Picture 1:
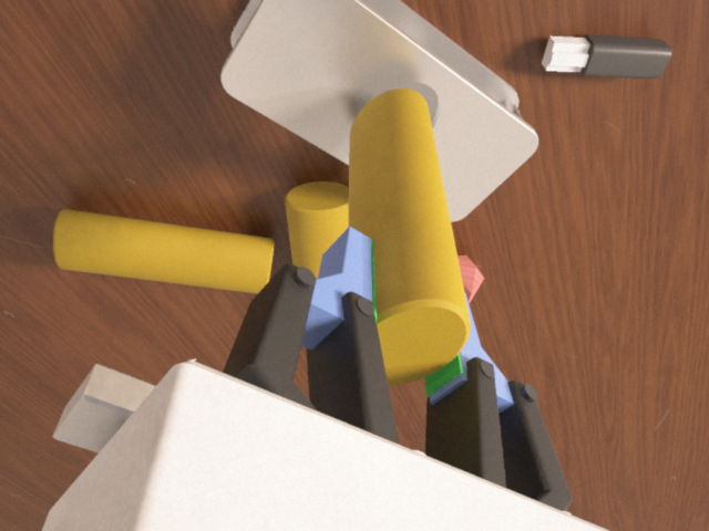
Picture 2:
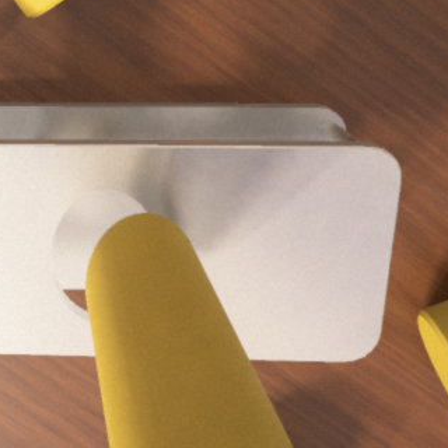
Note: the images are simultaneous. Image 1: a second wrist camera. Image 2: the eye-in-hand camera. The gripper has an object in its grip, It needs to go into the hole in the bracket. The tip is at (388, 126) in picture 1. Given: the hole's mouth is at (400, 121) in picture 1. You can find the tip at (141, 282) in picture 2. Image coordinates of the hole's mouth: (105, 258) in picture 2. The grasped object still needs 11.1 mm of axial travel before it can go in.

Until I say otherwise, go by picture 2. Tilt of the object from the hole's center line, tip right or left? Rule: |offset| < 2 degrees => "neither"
Left
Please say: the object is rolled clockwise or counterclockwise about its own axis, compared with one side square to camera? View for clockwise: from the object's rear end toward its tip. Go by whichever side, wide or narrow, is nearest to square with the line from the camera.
Clockwise
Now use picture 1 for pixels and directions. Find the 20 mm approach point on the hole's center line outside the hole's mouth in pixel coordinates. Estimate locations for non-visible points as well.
(406, 150)
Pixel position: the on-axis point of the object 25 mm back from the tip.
(391, 164)
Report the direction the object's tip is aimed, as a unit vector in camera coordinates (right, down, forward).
[0.00, -0.67, 0.74]
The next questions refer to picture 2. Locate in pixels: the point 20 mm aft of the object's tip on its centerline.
(157, 333)
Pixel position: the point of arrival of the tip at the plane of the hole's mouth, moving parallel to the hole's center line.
(136, 259)
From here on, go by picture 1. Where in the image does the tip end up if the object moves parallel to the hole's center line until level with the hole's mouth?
(385, 111)
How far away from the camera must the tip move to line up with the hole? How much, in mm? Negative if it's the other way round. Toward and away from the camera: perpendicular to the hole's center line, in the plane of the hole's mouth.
5
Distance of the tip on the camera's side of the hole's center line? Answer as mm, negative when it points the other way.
5
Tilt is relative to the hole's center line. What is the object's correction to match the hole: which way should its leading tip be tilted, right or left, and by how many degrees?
Left, 2 degrees
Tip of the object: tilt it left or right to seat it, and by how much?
Left by 2°
